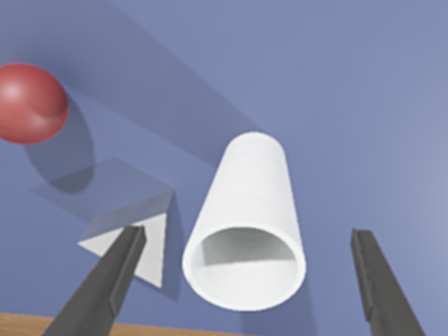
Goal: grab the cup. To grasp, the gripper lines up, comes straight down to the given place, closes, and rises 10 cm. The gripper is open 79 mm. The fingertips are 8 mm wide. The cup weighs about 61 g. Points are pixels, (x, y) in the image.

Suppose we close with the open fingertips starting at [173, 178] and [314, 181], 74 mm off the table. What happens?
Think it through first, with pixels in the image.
Way in: clear.
The fingers overlap it by 39 mm from their tips.
They meet a corner or a slope.
That's too steep for friction to hold.
Answer: It slips out as the fingers close.
